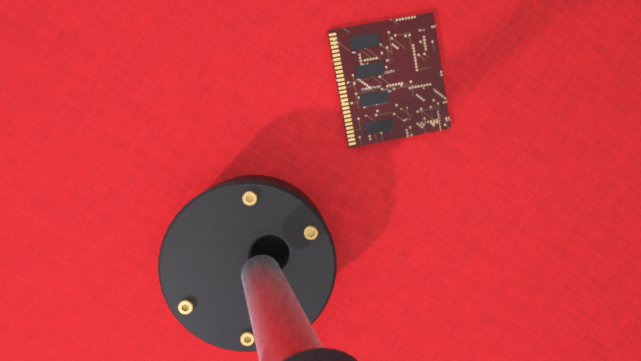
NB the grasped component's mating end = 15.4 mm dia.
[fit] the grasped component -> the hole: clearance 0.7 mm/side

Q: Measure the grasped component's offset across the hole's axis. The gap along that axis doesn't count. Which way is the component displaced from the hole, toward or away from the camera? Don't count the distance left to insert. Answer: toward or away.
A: away
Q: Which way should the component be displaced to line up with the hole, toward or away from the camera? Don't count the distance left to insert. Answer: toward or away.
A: toward
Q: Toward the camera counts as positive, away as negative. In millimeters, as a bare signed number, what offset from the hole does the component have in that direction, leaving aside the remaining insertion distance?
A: -4.2
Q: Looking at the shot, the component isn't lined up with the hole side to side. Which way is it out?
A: Left
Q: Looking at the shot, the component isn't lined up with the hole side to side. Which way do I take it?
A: Right
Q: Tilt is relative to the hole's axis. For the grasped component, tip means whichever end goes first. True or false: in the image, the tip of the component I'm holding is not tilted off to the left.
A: False
